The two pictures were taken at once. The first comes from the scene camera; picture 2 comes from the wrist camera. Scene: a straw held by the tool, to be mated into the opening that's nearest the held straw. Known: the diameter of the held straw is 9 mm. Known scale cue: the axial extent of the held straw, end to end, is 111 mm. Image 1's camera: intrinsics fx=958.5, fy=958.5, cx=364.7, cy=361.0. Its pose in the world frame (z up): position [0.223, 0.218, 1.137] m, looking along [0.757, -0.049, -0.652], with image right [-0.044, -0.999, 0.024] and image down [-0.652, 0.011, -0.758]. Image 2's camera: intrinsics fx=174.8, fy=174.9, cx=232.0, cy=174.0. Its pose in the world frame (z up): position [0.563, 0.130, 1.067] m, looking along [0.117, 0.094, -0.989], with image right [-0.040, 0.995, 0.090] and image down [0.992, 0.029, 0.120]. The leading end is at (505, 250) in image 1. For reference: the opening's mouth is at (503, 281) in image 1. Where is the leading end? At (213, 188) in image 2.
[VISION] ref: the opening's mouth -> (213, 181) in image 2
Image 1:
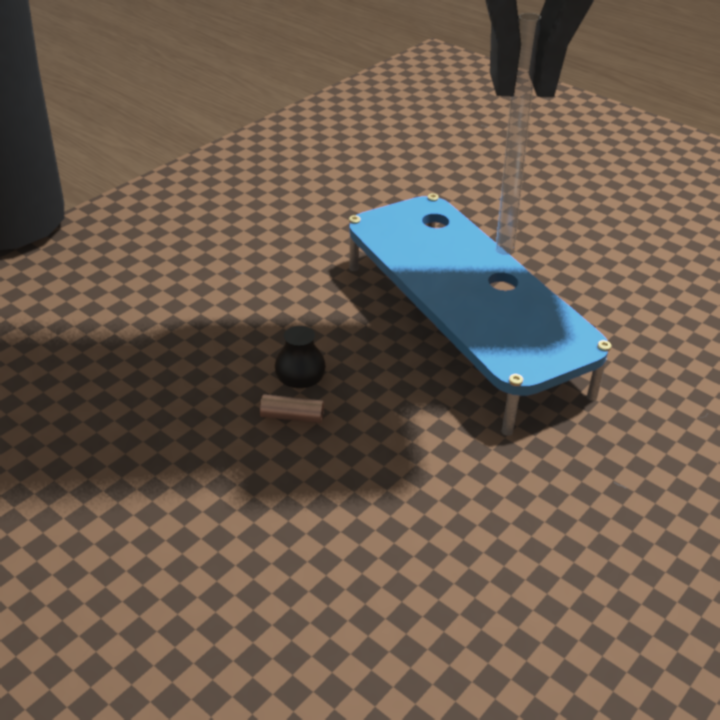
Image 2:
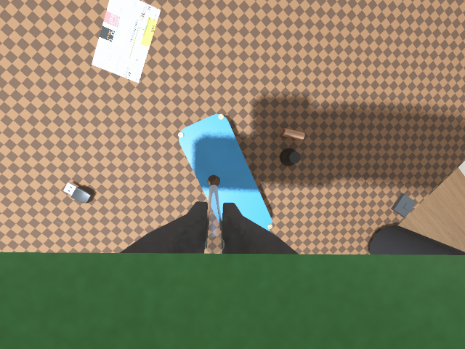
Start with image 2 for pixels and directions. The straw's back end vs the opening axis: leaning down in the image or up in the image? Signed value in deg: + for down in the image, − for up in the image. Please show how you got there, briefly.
Leading end at (213, 188)
50 mm back along its center line: (213, 203)
If it were straight, that would be at (212, 201)
The difference has a component of 1.9 px down in the image
At about 1.22 px/mm, that's 1.9 / 1.22 = 1.6 mm
Its back end leans asin(1.6 / 50) = 2° that way, so its leading end points up in the image
Answer: 2

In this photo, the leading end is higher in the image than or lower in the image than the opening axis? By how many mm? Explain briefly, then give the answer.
Leading end at (213, 188), opening at (213, 181)
Gap along the axis ≈ 14.1 mm
Pushed straight in, it lands at (213, 186)
Its miss has a component of 5.0 px down in the image
Scale that way ≈ 0.85 px/mm
Offset = 5.0 / 0.85 = 5.9 mm
Answer: lower, 5.9 mm
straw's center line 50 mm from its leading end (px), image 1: (515, 154)
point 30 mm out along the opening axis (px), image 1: (511, 228)
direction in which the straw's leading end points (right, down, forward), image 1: [0.00, 0.78, 0.63]
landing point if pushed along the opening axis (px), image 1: (501, 274)
